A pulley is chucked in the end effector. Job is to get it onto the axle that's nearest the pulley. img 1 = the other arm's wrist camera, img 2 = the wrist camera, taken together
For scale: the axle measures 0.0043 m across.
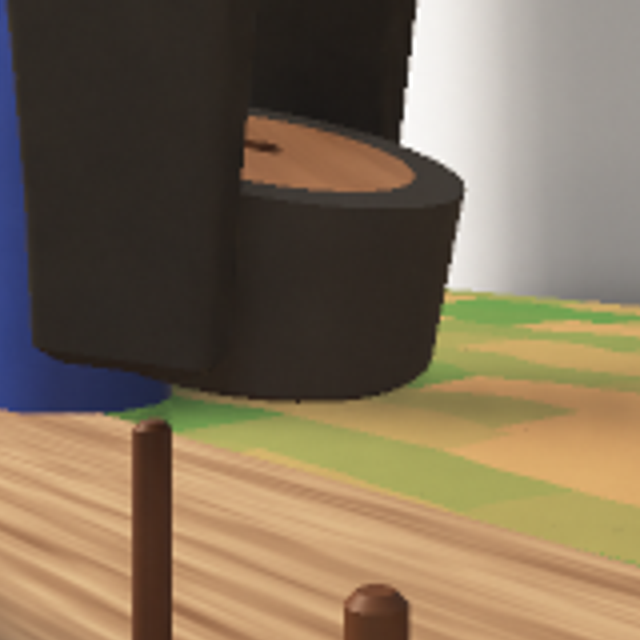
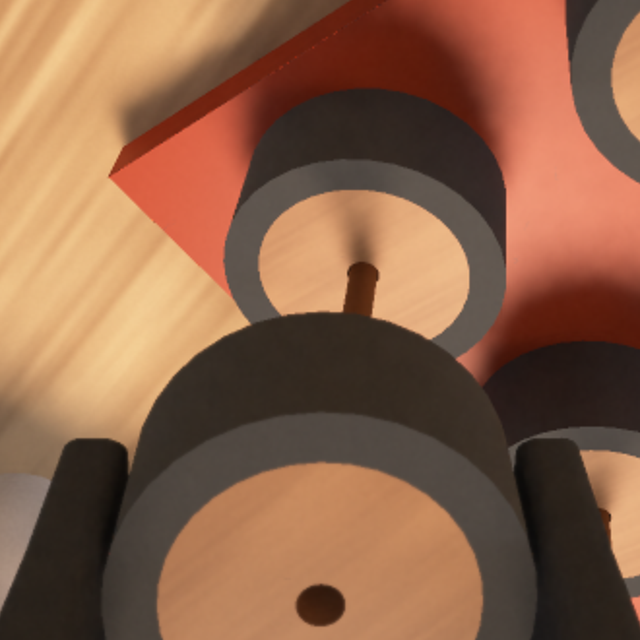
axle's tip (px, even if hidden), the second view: [334, 454]
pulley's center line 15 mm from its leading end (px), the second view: [321, 574]
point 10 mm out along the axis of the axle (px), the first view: [152, 326]
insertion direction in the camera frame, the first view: [0.01, 0.99, -0.11]
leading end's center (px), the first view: [231, 320]
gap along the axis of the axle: 10.9 mm
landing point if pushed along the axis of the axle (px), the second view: [335, 402]
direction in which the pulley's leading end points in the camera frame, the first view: [-0.18, 0.98, 0.10]
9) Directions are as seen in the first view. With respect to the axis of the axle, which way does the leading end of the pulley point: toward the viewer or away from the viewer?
away
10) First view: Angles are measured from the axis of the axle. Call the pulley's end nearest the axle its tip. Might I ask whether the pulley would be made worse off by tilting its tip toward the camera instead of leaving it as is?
No
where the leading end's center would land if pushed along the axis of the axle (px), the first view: [232, 425]
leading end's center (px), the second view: [322, 477]
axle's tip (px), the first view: [152, 420]
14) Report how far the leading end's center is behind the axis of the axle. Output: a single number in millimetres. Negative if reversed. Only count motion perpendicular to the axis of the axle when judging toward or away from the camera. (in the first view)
-3.9
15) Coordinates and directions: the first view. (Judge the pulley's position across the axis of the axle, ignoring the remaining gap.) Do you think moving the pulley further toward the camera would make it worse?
Yes
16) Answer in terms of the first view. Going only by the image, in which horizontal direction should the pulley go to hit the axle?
Leftward
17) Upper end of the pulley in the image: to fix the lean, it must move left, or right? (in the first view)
left
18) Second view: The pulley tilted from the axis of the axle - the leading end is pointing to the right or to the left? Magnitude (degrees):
left, 6°
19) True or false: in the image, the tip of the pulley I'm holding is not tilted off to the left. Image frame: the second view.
False
